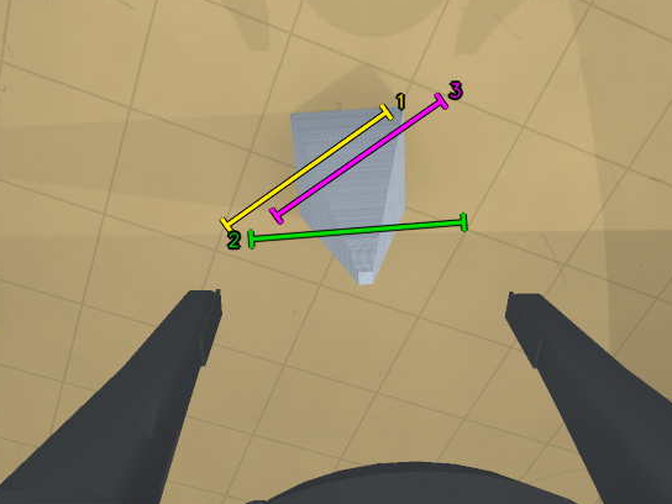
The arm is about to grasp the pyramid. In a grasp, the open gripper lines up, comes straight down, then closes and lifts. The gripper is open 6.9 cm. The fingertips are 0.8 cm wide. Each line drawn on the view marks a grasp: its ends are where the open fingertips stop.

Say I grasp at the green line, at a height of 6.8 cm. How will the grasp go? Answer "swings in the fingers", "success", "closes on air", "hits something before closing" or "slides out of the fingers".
success
